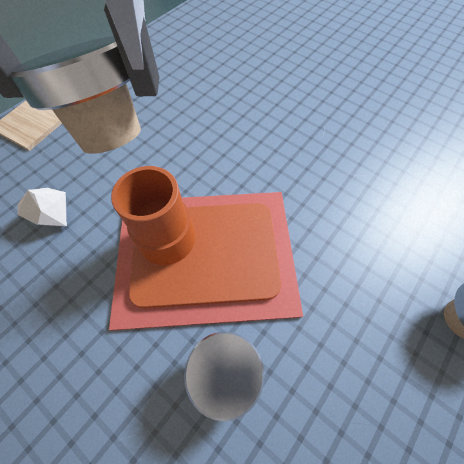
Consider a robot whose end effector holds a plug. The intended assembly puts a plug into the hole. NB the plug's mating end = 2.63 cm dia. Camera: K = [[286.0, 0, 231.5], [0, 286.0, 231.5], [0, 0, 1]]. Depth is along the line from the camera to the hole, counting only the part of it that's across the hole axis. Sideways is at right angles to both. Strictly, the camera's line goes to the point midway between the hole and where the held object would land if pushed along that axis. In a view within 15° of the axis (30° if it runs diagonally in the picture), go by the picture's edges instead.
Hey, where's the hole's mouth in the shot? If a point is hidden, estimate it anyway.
(144, 191)
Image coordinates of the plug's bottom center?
(111, 137)
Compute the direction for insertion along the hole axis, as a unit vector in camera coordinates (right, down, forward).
[0.00, 0.45, 0.89]
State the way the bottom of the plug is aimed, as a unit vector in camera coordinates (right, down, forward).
[0.20, 0.71, 0.68]
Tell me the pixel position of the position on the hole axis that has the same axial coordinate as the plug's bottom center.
(121, 143)
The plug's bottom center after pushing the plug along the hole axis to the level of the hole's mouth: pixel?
(136, 186)
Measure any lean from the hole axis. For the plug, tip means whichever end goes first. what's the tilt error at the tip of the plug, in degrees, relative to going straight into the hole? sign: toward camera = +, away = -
+22.4°
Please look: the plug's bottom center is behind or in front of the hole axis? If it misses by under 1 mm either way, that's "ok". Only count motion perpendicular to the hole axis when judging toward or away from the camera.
Behind
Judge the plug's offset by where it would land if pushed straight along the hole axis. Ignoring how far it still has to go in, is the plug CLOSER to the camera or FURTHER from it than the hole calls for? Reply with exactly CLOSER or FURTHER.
FURTHER
